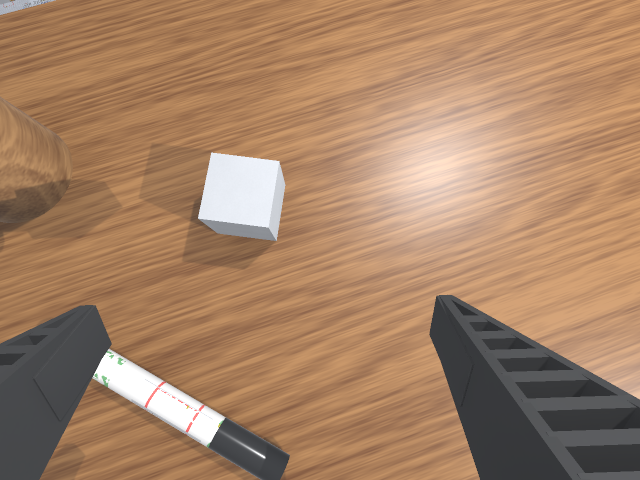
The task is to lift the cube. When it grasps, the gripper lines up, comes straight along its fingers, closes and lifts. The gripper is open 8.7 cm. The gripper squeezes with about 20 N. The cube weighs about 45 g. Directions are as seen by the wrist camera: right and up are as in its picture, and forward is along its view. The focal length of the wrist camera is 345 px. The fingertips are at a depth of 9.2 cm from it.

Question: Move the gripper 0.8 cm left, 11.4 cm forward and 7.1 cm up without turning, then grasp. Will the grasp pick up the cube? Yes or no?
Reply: Yes
